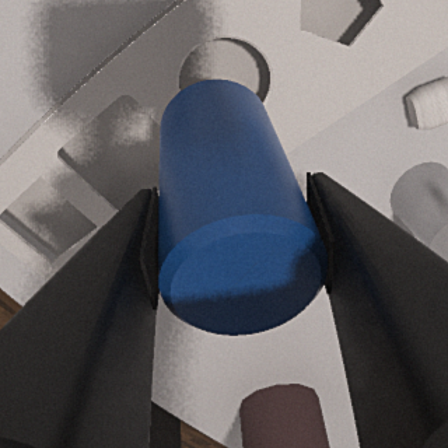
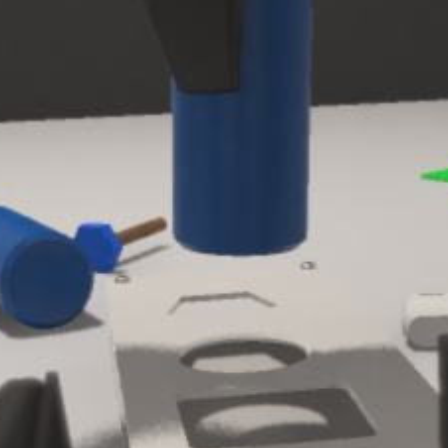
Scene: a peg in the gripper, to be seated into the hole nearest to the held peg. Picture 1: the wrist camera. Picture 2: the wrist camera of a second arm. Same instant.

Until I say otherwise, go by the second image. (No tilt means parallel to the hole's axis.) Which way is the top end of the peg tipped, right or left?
It's tipped right.
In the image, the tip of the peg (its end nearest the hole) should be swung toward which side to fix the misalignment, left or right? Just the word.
right
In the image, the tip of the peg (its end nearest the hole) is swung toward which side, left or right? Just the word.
left
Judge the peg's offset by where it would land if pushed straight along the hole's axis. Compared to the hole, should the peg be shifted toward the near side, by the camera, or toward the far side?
Toward the far side, 6 mm.
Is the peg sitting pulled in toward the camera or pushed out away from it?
Pulled in toward the camera, 6 mm.
